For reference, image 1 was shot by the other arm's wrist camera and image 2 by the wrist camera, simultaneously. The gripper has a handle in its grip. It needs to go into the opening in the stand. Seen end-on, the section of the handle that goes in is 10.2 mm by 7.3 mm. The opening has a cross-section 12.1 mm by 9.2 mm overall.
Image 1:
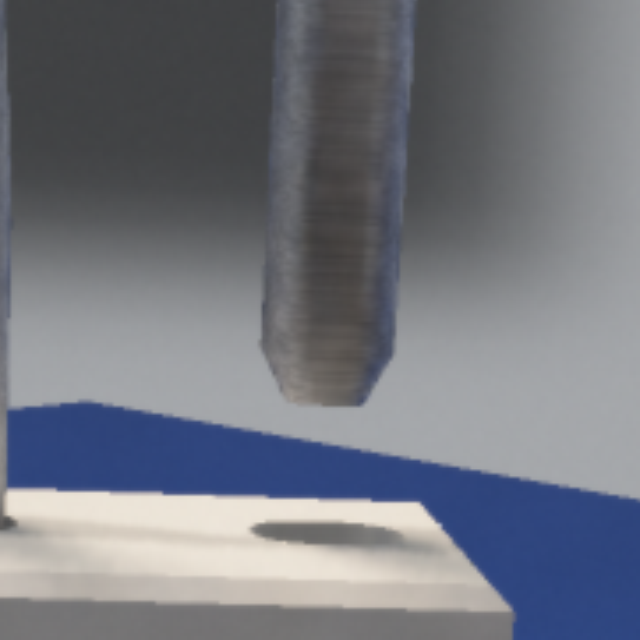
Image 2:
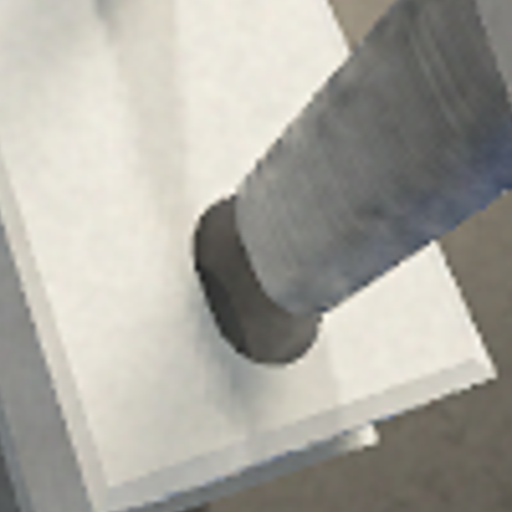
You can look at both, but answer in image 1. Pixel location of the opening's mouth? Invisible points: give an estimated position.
(326, 532)

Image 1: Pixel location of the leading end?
(324, 401)

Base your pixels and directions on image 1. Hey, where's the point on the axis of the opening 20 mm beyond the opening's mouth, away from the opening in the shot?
(341, 271)

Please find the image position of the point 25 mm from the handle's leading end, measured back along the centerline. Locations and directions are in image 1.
(343, 63)

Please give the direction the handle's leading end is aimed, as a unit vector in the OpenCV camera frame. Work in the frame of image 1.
[-0.05, 0.97, 0.25]

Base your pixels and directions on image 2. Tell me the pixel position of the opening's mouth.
(256, 278)

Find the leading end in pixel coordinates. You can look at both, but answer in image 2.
(282, 246)

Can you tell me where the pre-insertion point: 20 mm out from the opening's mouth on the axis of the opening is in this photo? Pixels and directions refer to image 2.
(303, 237)

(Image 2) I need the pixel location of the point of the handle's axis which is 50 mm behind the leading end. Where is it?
(443, 101)

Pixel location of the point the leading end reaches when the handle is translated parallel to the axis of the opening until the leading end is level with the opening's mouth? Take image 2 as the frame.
(259, 266)

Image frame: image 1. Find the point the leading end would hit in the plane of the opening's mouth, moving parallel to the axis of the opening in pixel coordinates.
(317, 530)

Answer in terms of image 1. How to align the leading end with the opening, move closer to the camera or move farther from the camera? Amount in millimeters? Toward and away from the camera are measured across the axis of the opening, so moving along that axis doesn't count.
Closer, 0.6 mm

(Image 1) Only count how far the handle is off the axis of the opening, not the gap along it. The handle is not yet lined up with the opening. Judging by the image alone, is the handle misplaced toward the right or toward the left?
Toward the left

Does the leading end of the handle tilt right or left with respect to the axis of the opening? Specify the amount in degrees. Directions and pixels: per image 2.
0 degrees
